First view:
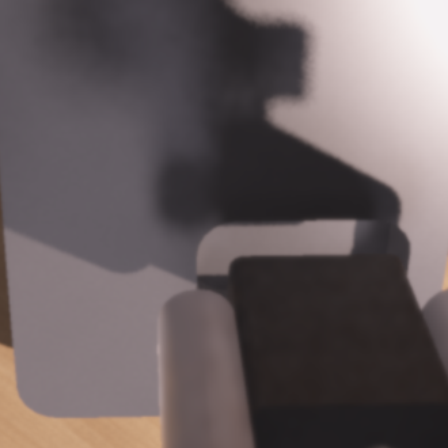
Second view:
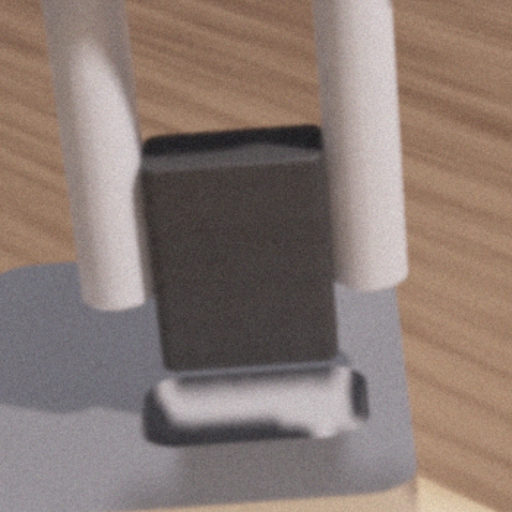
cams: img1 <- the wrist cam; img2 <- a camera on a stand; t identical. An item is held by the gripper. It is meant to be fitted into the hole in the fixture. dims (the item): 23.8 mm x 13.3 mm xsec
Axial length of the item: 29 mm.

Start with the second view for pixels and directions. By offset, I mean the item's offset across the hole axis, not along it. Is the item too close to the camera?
No.
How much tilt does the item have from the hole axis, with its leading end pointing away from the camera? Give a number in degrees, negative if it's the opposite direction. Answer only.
0
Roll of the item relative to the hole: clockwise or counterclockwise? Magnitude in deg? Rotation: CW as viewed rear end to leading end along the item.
0 degrees
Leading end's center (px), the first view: [312, 293]
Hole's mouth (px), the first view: [302, 280]
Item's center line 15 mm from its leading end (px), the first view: [331, 365]
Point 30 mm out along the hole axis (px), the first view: [339, 428]
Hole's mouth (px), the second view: [255, 405]
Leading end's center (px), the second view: [251, 345]
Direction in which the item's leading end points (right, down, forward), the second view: [0.07, 0.90, 0.44]
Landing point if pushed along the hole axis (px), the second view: [256, 394]
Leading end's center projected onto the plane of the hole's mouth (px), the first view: [304, 261]
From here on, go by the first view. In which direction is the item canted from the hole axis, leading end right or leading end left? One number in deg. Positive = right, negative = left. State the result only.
0
